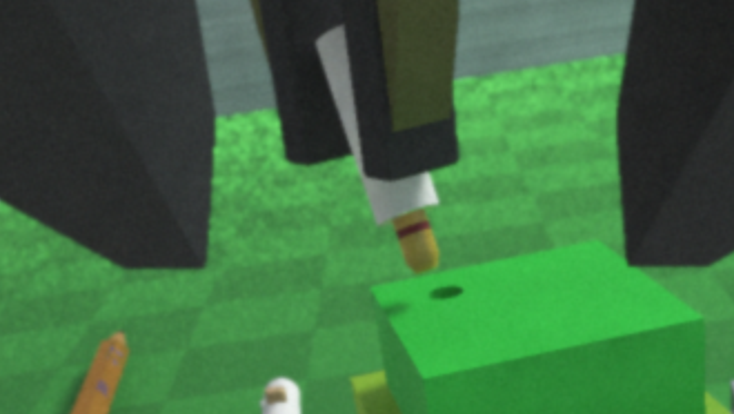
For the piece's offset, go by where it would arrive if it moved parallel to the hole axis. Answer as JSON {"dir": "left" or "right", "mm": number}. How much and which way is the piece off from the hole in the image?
{"dir": "left", "mm": 2}
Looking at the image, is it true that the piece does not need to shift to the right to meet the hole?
No
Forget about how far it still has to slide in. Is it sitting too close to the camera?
Yes
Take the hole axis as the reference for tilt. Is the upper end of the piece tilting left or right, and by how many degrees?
Left, 10.7 degrees
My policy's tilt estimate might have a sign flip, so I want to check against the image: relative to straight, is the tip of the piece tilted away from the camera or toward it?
The tip is tilted toward the camera.
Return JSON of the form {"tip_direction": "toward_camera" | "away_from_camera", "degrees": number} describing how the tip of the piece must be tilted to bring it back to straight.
{"tip_direction": "away_from_camera", "degrees": 20.5}
